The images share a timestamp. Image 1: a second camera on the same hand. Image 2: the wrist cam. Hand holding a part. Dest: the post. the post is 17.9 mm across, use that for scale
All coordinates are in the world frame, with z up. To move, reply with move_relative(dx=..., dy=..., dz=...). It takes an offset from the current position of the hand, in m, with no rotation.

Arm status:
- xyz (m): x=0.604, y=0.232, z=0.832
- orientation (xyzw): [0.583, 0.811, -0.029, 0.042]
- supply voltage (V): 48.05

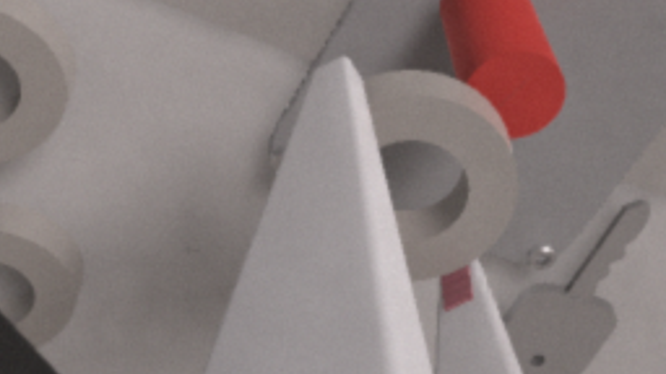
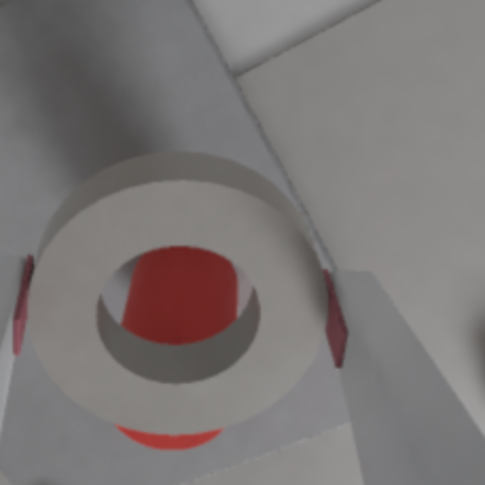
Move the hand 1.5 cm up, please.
move_relative(dx=0.000, dy=0.000, dz=0.015)

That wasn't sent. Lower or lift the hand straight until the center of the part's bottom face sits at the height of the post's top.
move_relative(dx=0.000, dy=0.000, dz=-0.003)

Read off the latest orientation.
[0.583, 0.811, -0.029, 0.042]
